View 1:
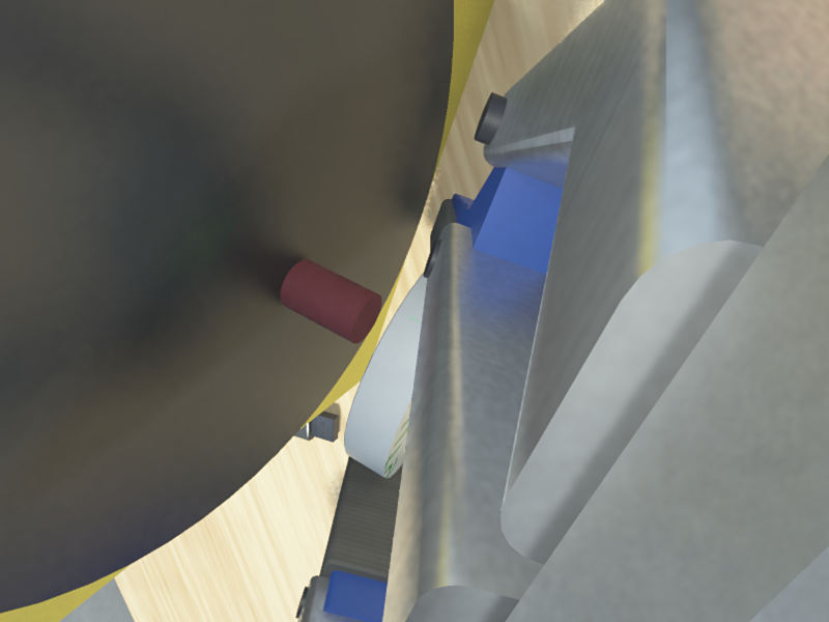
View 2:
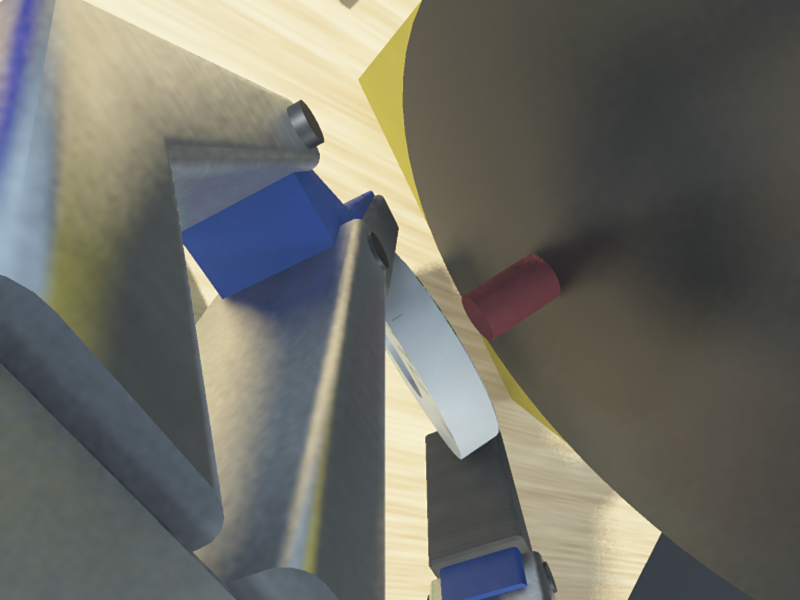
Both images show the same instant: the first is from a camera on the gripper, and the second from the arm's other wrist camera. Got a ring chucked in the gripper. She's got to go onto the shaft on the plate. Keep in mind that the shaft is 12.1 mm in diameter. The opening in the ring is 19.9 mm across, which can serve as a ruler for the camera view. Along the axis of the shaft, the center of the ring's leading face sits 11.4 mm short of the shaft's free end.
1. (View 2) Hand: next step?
It's lined up and straight, so push it straight on.
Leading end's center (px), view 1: (409, 351)
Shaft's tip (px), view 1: (367, 319)
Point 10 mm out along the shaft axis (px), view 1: (406, 339)
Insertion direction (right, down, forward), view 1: [-0.87, -0.43, 0.23]
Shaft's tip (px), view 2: (477, 318)
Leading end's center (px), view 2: (431, 337)
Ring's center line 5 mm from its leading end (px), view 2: (412, 349)
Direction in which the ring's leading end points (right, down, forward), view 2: [0.85, -0.51, 0.15]
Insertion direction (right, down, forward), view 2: [0.84, -0.52, 0.16]
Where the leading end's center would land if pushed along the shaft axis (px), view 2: (473, 310)
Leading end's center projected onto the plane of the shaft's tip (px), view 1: (364, 327)
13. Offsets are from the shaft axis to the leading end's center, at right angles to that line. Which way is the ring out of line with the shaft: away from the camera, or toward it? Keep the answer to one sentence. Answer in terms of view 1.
It is out of line away from the camera.
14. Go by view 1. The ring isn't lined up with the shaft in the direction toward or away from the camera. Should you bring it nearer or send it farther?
Nearer
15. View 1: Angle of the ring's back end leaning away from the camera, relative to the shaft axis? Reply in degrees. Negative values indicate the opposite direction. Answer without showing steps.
+1
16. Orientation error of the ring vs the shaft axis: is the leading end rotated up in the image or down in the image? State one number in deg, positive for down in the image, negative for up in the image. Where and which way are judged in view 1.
0
